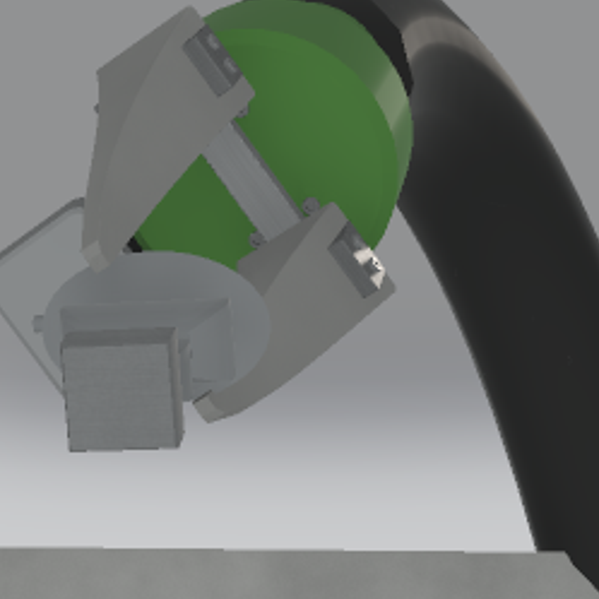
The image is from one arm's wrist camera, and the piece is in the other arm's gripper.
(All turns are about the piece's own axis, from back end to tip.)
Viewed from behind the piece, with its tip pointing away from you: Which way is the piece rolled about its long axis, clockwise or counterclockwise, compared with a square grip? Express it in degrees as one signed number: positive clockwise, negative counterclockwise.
-31
